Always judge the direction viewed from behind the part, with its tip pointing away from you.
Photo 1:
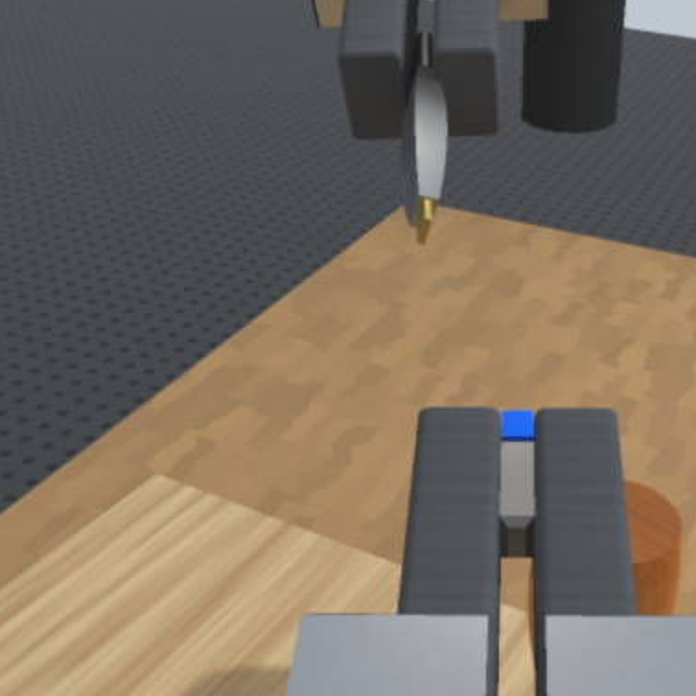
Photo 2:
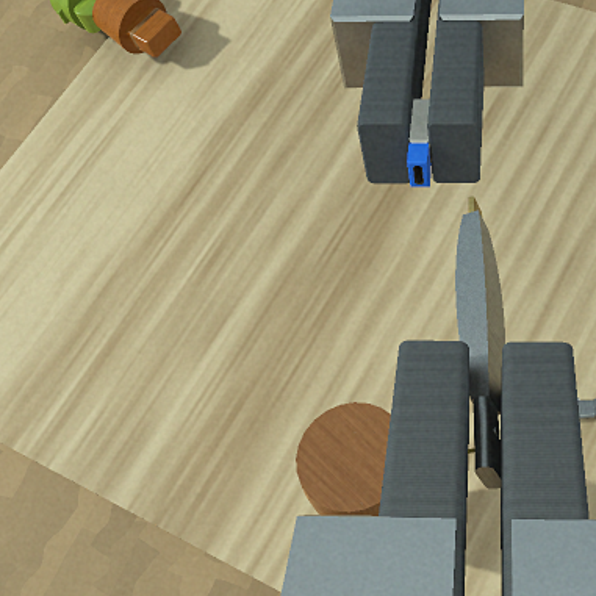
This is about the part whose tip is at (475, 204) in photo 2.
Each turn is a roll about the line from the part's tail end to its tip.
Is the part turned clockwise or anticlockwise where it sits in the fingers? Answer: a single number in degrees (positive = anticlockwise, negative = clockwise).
20

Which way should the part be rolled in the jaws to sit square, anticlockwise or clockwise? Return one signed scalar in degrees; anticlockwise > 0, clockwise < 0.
-20

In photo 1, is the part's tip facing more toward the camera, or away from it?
Toward
